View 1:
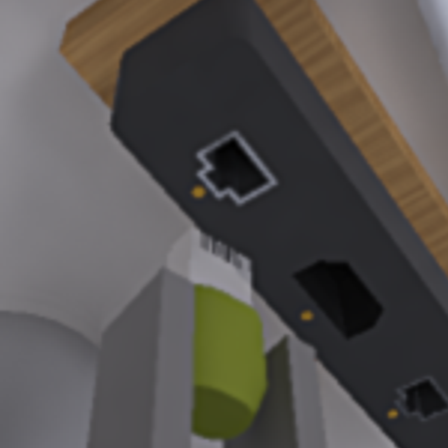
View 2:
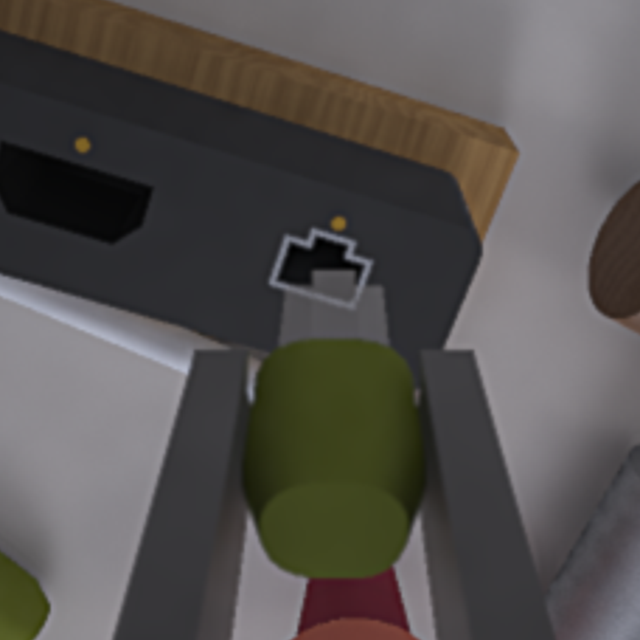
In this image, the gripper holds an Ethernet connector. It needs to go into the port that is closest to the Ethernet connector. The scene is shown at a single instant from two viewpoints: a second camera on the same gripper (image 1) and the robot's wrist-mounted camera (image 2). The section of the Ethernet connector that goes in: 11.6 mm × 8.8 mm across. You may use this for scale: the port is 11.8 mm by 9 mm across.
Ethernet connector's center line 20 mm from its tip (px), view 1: (208, 343)

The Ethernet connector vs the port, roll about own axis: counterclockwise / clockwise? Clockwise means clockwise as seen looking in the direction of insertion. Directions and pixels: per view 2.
counterclockwise

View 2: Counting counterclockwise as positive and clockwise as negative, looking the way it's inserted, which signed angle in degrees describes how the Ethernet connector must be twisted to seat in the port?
-18°
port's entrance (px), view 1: (237, 168)
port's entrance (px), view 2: (320, 272)
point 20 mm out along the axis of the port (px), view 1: (240, 239)
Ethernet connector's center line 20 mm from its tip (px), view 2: (334, 423)
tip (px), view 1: (208, 255)
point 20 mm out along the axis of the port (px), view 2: (317, 354)
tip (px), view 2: (334, 310)
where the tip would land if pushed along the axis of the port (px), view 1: (208, 185)

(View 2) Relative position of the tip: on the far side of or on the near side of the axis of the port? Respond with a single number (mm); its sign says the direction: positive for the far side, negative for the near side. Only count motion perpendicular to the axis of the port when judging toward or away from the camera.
-6

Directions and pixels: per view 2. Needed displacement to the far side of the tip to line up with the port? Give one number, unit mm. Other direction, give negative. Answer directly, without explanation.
6
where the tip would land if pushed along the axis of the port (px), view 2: (334, 236)

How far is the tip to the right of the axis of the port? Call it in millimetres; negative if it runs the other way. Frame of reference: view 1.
-5
